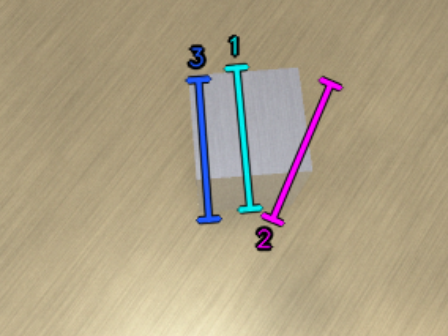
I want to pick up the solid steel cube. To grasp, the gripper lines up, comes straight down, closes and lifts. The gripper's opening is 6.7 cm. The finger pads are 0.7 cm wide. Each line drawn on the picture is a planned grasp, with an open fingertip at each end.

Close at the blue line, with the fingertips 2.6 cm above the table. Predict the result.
It's held firmly, and lifts cleanly.
